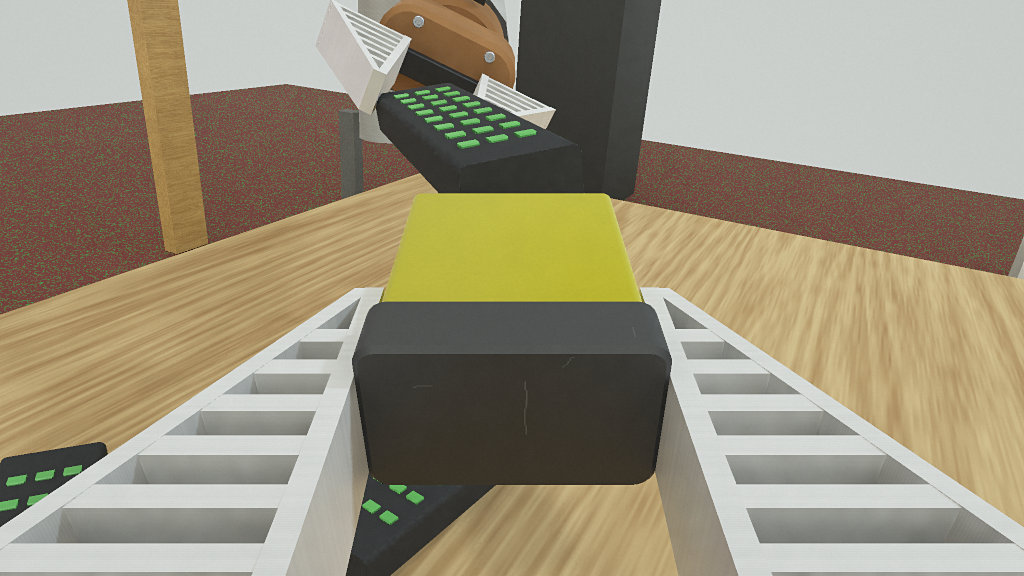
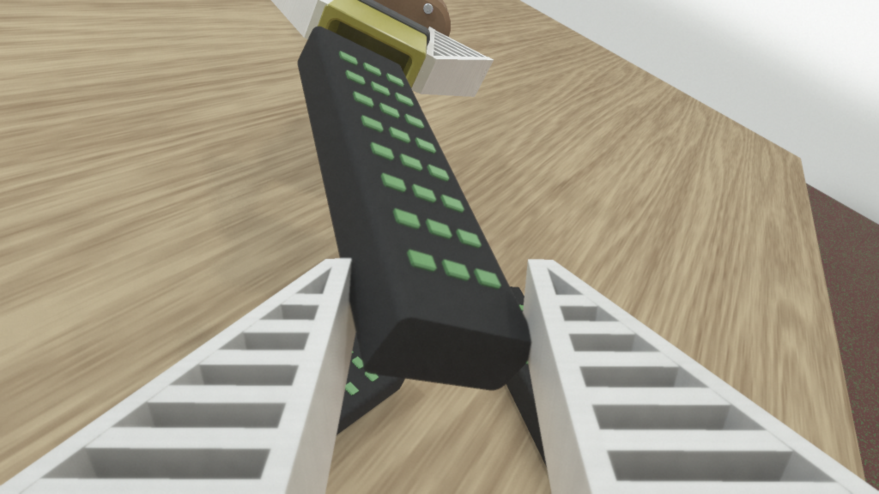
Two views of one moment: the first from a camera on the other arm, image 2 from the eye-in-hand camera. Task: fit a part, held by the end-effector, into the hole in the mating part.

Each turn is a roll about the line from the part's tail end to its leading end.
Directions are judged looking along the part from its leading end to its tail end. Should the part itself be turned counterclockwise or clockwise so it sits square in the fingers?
Clockwise
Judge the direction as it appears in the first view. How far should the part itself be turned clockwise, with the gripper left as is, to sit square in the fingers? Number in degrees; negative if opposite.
32.9
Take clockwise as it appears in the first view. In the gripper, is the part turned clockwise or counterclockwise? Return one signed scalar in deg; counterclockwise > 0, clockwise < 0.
32.9
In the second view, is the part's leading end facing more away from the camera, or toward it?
Away
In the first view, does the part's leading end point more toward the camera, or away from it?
Toward
